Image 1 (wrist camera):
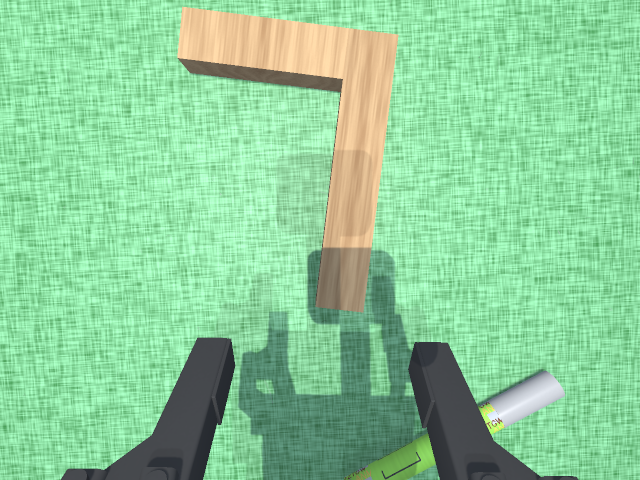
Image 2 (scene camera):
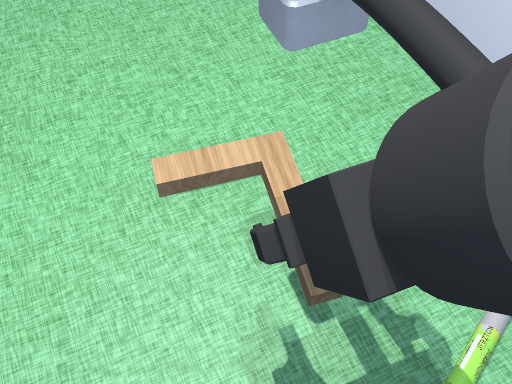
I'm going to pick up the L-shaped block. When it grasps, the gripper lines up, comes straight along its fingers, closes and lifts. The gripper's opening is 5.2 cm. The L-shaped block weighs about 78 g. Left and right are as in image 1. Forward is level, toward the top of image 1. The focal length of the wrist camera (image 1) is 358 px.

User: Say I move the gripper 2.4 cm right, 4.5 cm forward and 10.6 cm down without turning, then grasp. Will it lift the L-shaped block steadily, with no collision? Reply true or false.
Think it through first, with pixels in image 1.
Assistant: Open fingertips: (315, 209) and (404, 211)
Their height above the table: 1.0 cm
Way in: clear.
The fingers overlap it by 1.5 cm from their tips.
Width at the pads: 2.7 cm
Once gripped, the pads press on it head-on.
Weight: about 78 g
Center of mass: (321, 130)
The pads can hold that.
Answer: true

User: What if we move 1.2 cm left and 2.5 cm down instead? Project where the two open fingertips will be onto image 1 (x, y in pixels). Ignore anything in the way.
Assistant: (214, 327) and (358, 330)
